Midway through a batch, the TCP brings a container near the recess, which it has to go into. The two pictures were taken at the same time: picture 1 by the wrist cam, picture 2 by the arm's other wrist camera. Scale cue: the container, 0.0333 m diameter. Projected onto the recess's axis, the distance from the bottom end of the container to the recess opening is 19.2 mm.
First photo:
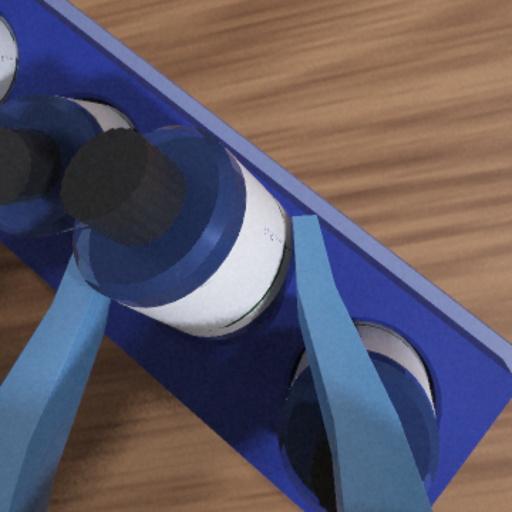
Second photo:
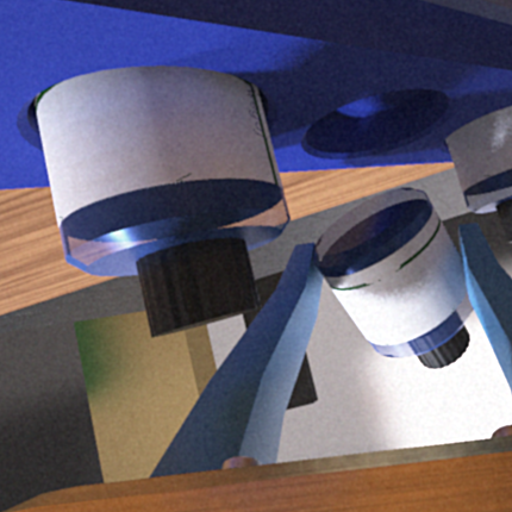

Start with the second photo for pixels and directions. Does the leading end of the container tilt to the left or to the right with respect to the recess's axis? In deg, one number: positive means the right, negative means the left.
-14
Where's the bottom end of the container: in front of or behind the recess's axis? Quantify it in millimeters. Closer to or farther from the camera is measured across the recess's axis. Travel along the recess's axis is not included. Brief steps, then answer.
The second photo: leading end at (365, 219), recess at (379, 129)
The first photo: leading end at (230, 262), recess at (211, 275)
Let g be the gap along the axis, d the offset away from the second photo's camera, and s the offset to the right in the second photo
s ≈ -9.6 mm
In the second photo it looks 20.3 mm out along the axis: 0.94 g + 0.35 d + 0.02 s = 20.3
In the first photo it looks 0.1 mm across the axis (down is positive): -0.81 d - 0.58 s = 0.1
Solving: g = 19.3 mm, d = 6.8 mm
Final answer: 6.8 mm behind
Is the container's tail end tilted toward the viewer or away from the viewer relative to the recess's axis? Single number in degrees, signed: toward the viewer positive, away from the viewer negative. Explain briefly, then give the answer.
If it were straight, the container would be seen about 80° from end-on
It's seen about 107° from end-on
Its tail end leans 107 - 80 = 27° away from the viewer, so its leading end points toward the viewer
Final answer: -27
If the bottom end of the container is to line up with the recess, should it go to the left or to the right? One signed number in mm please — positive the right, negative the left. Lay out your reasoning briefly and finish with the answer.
Leading end at (365, 219), recess at (379, 129)
Gap along the axis ≈ 19.2 mm
Pushed straight in, it lands at (345, 148)
Its miss has a component of 38.5 px to the left
Scale that way ≈ 3.99 px/mm
Offset = 38.5 / 3.99 = 9.6 mm
Final answer: 9.6
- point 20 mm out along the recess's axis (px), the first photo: (186, 293)
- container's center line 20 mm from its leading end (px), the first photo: (184, 229)
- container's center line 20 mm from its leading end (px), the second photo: (402, 279)
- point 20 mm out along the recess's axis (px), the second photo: (402, 206)
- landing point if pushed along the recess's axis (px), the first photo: (249, 248)
